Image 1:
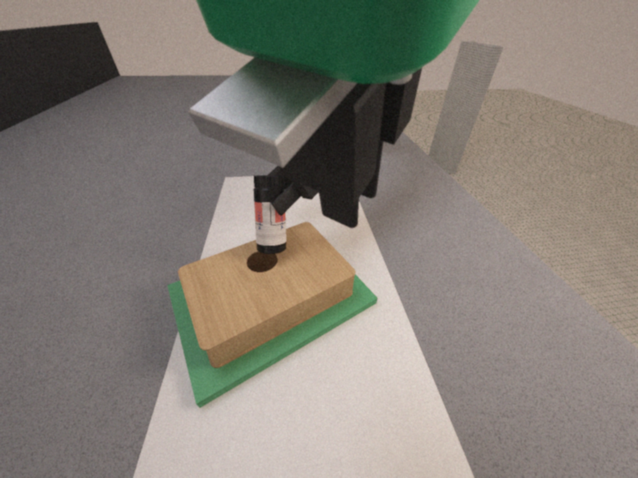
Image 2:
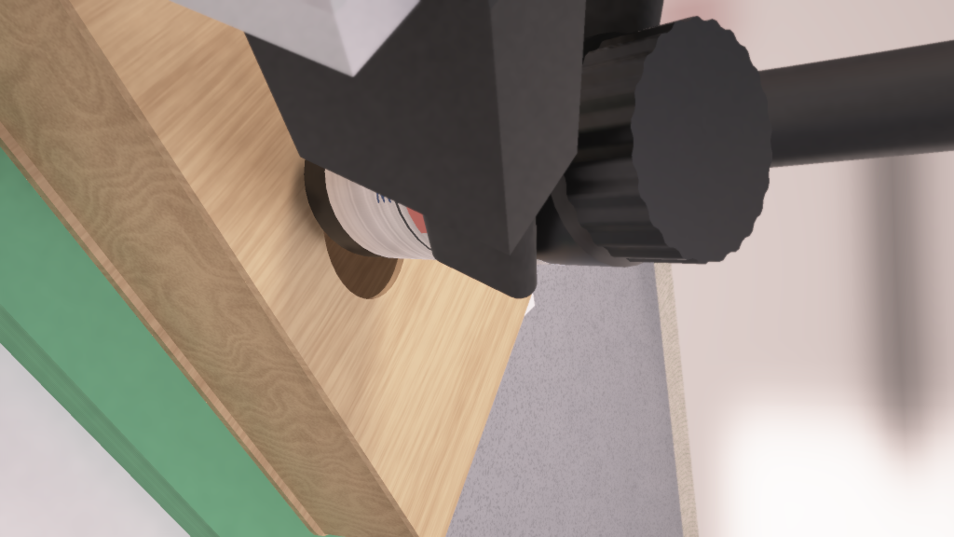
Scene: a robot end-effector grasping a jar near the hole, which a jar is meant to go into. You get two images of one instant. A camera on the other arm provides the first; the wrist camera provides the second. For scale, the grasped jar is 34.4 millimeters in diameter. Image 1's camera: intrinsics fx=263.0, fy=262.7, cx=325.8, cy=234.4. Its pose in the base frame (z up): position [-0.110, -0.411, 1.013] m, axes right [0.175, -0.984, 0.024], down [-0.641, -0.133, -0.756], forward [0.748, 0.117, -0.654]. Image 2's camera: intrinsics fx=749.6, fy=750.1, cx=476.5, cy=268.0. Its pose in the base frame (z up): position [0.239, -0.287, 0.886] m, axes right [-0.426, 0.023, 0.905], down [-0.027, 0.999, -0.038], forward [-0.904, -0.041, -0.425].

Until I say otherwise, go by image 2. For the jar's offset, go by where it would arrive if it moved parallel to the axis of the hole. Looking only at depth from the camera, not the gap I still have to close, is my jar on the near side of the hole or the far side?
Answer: It's on the near side.
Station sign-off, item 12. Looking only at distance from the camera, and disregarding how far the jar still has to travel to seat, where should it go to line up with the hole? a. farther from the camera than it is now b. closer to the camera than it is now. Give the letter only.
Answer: a
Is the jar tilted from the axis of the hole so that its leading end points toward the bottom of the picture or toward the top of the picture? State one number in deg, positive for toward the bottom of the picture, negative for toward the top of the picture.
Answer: -1
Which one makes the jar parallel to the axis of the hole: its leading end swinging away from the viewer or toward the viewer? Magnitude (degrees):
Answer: 26° toward
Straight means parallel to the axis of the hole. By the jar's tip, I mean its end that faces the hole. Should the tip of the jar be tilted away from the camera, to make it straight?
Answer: No
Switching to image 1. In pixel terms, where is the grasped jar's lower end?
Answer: (271, 249)
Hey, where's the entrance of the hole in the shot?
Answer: (262, 260)
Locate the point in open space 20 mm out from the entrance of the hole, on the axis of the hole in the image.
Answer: (259, 248)
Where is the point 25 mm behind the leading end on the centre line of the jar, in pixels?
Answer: (270, 229)
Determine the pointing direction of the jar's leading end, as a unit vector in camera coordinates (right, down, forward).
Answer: [-0.02, 0.96, 0.26]
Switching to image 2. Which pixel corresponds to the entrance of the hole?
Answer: (368, 224)
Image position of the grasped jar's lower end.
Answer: (371, 179)
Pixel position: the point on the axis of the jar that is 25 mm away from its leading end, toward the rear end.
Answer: (438, 171)
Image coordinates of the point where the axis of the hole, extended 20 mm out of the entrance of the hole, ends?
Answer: (442, 218)
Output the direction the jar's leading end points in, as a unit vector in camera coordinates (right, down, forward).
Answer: [-0.64, -0.03, 0.77]
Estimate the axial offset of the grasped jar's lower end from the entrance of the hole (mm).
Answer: 8.4
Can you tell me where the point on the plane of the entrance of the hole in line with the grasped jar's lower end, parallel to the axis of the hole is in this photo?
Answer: (339, 182)
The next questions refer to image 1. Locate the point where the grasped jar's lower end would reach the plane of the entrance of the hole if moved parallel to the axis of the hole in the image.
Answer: (272, 254)
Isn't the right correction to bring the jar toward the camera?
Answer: Yes
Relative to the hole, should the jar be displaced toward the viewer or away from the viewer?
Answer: Toward the viewer
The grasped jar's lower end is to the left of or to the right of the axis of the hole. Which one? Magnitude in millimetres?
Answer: 12.8 mm right
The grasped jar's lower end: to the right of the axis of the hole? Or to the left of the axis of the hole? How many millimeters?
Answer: 12.8 mm right
